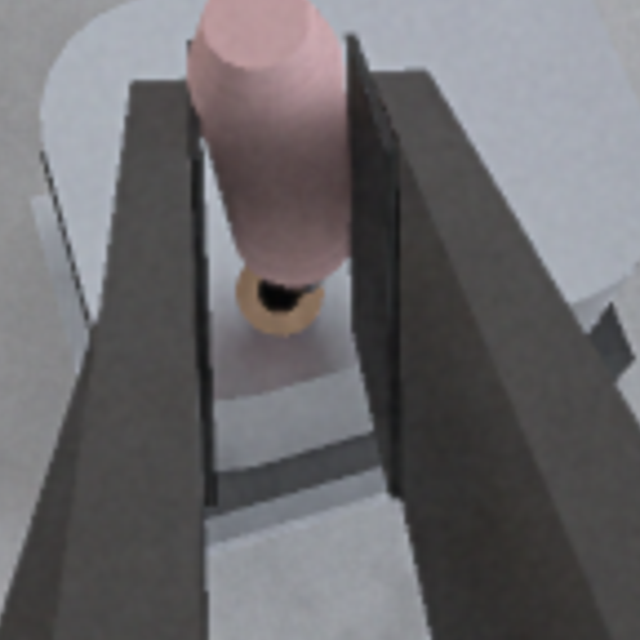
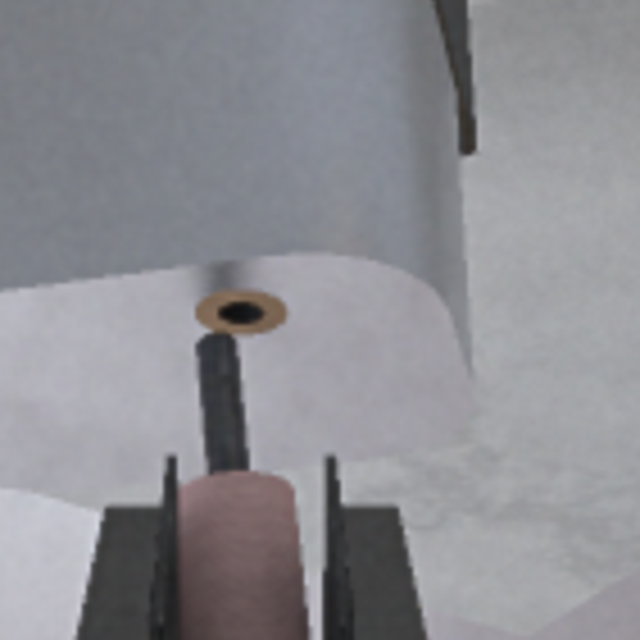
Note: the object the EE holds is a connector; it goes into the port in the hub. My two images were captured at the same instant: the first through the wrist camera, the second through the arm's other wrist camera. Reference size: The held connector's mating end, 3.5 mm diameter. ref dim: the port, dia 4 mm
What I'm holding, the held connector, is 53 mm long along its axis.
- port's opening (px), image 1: x=279, y=291
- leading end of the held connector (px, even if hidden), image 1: x=303, y=276
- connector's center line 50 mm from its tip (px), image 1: x=259, y=38
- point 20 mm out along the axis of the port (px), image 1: x=286, y=220
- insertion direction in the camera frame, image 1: [0.04, 0.44, 0.90]
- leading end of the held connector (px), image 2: x=216, y=338
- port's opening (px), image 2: x=241, y=312
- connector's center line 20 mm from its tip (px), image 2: x=237, y=569
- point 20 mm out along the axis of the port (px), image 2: x=240, y=541
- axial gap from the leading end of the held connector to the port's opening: 2 mm
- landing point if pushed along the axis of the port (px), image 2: x=216, y=316
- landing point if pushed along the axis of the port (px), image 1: x=302, y=283
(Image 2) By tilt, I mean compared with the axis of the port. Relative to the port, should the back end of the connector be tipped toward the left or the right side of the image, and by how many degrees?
Toward the left side, 5.3 degrees
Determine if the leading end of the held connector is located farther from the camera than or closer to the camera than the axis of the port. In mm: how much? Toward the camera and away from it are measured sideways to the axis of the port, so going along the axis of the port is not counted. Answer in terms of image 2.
farther, 1 mm
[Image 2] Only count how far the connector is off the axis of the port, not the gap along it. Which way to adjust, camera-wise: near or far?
Near.
